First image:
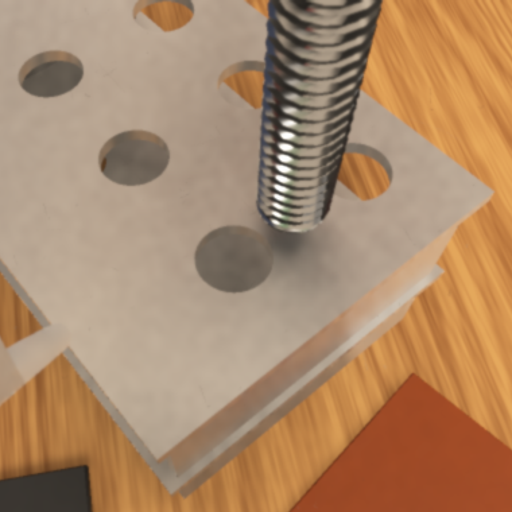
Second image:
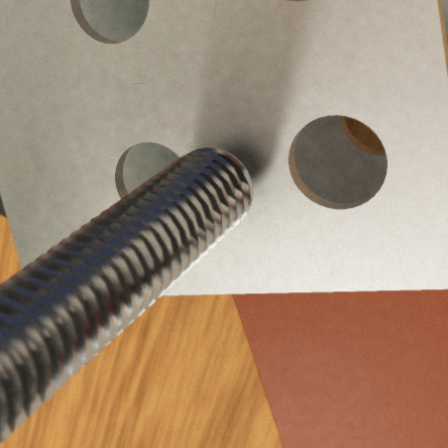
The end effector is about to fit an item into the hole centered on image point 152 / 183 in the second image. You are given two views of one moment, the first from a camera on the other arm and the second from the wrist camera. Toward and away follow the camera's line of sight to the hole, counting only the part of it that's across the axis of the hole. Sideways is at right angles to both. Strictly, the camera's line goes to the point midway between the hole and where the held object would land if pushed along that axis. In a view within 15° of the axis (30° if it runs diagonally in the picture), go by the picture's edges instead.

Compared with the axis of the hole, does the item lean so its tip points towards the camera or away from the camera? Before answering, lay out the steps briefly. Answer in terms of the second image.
Tip at (214, 186)
50 mm back along its center line: (60, 311)
If it were straight, that would be at (71, 300)
The difference has a component of 16.3 px away from the camera
At about 5.47 px/mm, that's 16.3 / 5.47 = 3.0 mm
Its back end leans asin(3.0 / 50) = 3° that way, so its tip points towards the camera
So: Towards

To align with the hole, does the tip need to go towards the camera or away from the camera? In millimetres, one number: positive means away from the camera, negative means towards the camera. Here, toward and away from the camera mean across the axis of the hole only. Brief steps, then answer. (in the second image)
The second image: tip at (214, 186), hole at (152, 183)
The first image: tip at (292, 203), hole at (233, 258)
Let g be the gap along the axis, d the offset away from the second image's camera, and s the offset downward in the second image
s ≈ 7.4 mm
In the second image it looks -9.0 mm out along the axis: 0.54 g + 0.84 d - 0.04 s = -9.0
In the first image it looks 11.9 mm out along the axis: 0.53 g - 0.79 d - 0.31 s = 11.9
Solving: g = 5.8 mm, d = -14.1 mm
So: 14.1

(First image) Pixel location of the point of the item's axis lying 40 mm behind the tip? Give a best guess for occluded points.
(316, 54)

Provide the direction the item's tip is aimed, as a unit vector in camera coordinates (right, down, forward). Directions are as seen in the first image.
[0.05, 0.39, 0.92]

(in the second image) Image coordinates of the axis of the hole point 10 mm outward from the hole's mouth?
(129, 199)

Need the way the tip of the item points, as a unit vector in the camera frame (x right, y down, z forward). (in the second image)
[0.55, -0.39, 0.74]

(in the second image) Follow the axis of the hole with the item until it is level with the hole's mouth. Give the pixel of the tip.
(226, 176)

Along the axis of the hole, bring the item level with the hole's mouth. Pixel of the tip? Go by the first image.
(289, 219)
